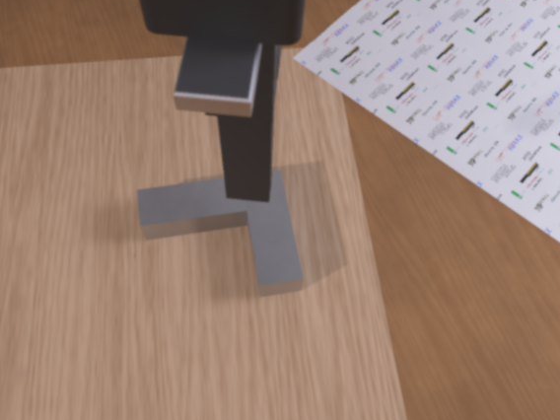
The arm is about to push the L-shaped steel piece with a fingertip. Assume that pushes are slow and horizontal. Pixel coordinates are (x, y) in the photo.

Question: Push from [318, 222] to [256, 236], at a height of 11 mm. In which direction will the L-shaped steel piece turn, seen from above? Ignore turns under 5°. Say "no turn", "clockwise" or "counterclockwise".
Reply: clockwise

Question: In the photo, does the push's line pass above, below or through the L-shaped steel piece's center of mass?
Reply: Below it

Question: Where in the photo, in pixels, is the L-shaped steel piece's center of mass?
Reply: [234, 220]

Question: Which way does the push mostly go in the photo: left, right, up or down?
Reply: left
